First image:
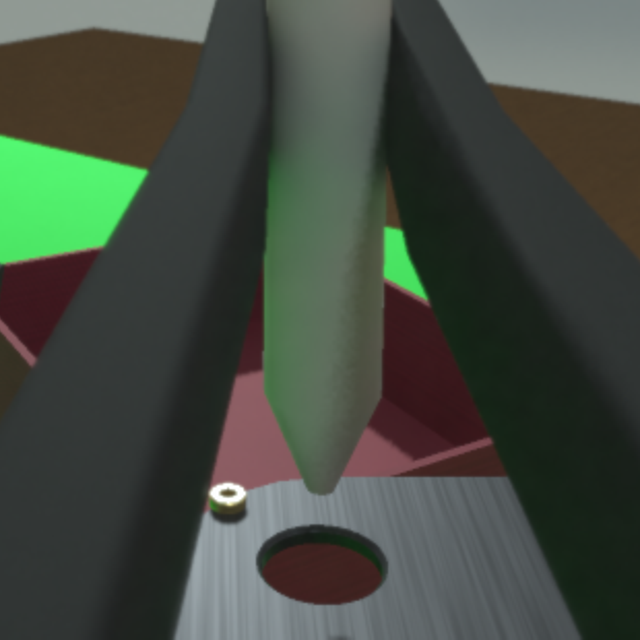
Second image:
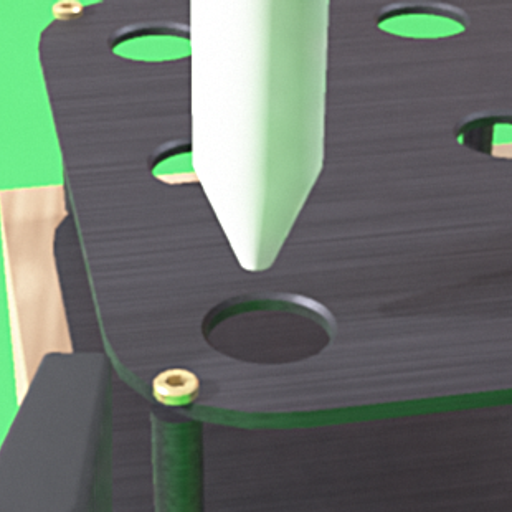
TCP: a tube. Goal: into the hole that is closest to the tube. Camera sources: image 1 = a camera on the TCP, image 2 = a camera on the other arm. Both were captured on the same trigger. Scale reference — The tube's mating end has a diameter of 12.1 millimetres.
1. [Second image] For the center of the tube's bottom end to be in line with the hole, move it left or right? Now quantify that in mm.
right, 1.3 mm
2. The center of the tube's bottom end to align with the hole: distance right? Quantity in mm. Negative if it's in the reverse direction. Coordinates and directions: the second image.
1.3
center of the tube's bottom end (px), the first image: [320, 487]
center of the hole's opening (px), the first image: [321, 562]
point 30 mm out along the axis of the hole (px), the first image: [326, 289]
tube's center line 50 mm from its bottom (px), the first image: [328, 15]
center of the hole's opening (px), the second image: [269, 326]
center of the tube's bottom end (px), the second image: [256, 262]
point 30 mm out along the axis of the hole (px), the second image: [272, 47]
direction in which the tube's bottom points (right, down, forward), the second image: [0.01, 0.82, 0.57]
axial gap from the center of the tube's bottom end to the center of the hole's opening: 7.7 mm
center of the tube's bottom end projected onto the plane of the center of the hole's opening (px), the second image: [256, 328]
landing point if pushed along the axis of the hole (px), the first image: [319, 554]
